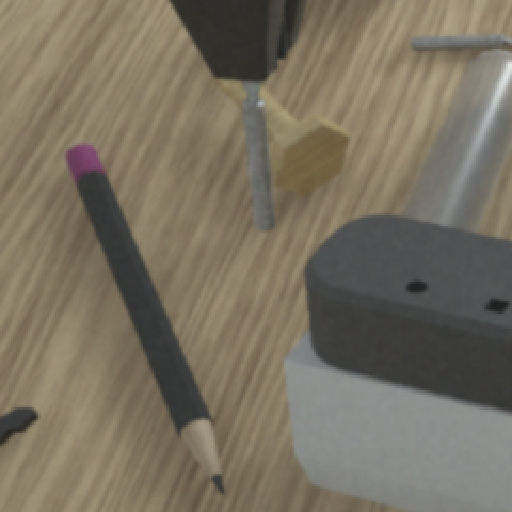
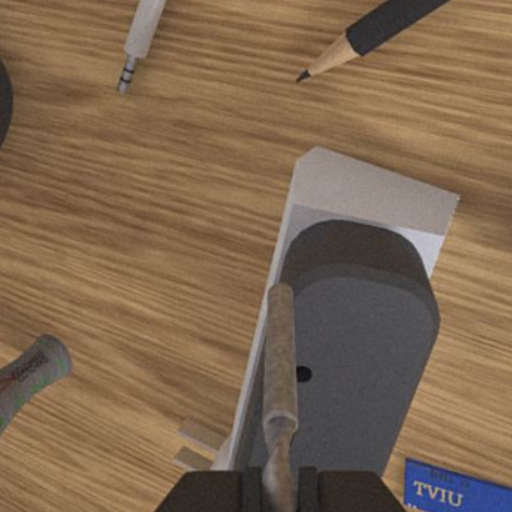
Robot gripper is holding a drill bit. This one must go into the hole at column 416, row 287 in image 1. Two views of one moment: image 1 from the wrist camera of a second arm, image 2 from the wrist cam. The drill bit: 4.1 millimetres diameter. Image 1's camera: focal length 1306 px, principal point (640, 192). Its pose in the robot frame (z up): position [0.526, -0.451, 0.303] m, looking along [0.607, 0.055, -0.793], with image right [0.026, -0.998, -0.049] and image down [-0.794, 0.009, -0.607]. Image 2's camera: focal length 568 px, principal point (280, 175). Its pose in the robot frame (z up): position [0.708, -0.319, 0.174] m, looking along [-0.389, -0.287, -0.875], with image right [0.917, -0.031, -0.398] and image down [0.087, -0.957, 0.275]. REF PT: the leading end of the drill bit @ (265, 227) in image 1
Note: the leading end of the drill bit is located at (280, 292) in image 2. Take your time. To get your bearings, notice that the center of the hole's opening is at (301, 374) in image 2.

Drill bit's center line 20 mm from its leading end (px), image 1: (256, 136)
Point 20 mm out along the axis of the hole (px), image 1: (412, 205)
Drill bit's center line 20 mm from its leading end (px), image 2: (280, 381)
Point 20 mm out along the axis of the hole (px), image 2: (299, 456)
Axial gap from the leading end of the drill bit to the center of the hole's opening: 14.1 mm
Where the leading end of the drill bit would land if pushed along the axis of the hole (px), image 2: (284, 249)
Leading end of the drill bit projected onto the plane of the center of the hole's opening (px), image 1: (272, 284)

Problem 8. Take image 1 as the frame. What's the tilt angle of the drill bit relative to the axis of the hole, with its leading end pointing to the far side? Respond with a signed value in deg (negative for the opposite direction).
-3

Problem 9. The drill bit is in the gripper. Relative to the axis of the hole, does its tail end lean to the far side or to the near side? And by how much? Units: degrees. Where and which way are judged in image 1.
Far side, 3 degrees

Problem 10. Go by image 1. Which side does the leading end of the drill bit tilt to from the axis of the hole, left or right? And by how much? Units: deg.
Left, 1 degree

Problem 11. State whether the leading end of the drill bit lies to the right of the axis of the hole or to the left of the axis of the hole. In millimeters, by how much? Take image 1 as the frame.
Left, 28.4 mm

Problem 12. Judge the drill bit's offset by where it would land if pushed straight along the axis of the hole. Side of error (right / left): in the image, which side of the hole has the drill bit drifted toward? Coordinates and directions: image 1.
Left

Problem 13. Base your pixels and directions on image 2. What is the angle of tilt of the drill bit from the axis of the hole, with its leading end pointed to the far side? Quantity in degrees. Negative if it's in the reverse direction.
0

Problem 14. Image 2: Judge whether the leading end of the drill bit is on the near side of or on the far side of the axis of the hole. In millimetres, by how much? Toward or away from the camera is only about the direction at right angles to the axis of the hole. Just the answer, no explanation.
Near side, 28.5 mm

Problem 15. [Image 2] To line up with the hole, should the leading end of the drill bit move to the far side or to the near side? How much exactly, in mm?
Far side, 28.5 mm
